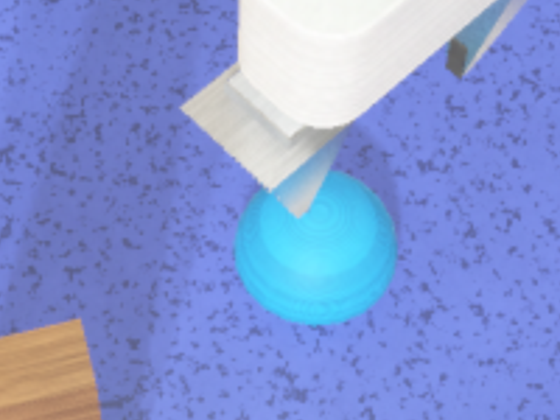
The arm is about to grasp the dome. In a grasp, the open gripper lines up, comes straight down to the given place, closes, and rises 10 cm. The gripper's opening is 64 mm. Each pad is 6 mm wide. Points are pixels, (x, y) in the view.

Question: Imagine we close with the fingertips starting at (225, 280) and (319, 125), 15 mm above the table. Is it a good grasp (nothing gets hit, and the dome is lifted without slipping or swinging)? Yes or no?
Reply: No
